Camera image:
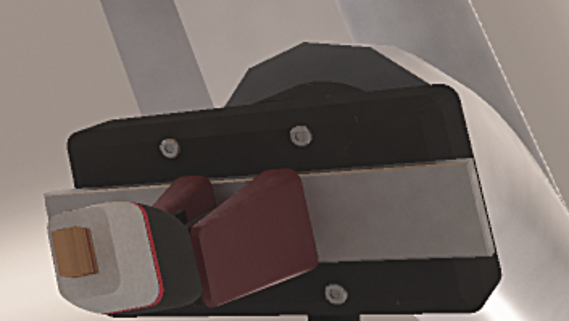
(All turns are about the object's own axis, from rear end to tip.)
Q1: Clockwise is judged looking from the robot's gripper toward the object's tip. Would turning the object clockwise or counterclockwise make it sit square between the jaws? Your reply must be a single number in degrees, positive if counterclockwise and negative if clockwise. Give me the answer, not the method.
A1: 8
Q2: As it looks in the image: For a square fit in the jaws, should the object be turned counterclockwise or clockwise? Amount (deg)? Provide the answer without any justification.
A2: Clockwise, 8°
